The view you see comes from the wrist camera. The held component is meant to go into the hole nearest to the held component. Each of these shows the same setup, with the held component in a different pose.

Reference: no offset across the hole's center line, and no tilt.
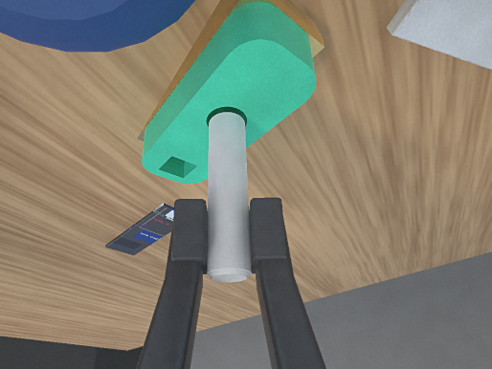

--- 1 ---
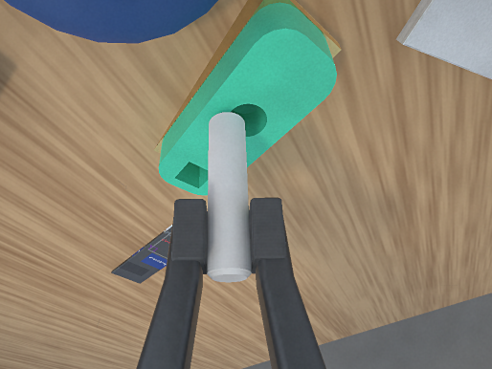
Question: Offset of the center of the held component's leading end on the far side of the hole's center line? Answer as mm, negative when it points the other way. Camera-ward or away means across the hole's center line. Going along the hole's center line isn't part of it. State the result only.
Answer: -1.3
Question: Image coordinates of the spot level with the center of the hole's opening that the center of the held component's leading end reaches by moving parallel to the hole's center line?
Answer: x=226, y=119
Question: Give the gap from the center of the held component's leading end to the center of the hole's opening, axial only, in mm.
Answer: 1.3 mm

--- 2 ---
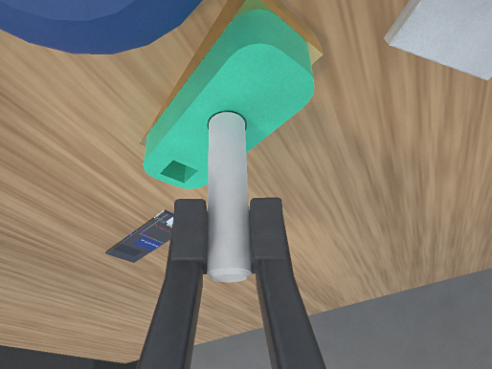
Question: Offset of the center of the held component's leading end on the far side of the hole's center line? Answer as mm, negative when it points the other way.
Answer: -2.4
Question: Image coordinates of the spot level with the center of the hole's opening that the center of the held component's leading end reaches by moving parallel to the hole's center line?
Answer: x=226, y=121
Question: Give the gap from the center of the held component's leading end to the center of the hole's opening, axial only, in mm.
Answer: 0.4 mm

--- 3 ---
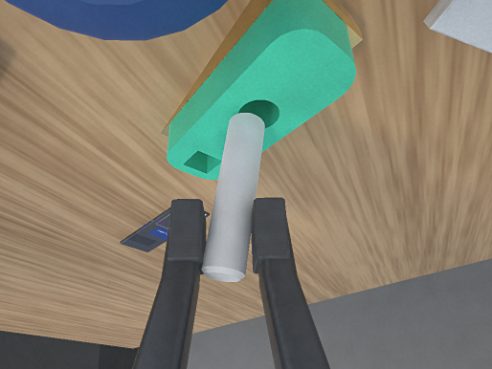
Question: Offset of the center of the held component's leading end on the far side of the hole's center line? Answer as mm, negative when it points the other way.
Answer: 2.4
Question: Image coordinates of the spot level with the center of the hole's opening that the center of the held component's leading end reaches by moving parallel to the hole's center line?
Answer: x=247, y=120
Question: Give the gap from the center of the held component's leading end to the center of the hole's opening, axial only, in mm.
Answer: 0.9 mm

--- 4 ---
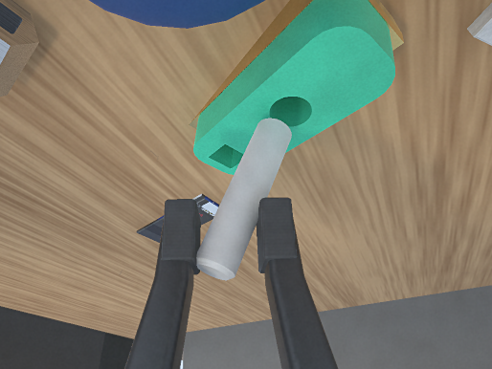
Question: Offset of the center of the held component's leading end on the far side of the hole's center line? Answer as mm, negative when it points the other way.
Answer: 3.8
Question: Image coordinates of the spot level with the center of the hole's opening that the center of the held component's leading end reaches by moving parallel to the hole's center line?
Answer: x=275, y=120
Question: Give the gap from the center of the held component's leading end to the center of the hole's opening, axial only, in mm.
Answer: 4.4 mm

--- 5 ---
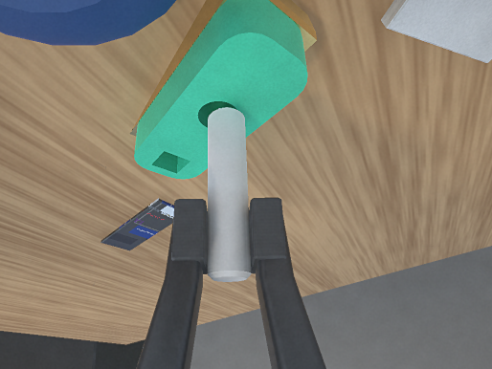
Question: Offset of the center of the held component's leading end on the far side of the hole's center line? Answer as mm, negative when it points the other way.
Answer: -1.0
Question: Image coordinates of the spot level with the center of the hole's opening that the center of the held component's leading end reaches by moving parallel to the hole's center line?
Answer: x=226, y=114
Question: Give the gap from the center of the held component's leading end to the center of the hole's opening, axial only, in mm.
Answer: 1.1 mm
